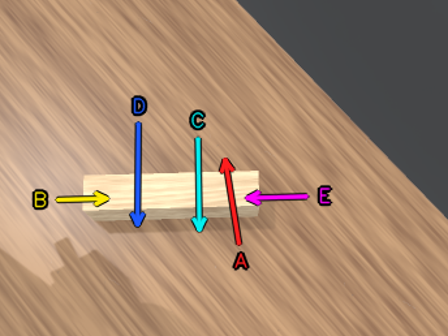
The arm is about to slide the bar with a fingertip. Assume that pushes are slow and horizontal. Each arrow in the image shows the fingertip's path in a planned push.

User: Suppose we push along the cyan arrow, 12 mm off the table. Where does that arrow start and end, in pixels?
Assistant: From (198, 138) to (199, 229)

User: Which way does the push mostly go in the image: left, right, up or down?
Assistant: down

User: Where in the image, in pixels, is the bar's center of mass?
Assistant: (173, 196)

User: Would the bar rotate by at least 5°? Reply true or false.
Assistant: true
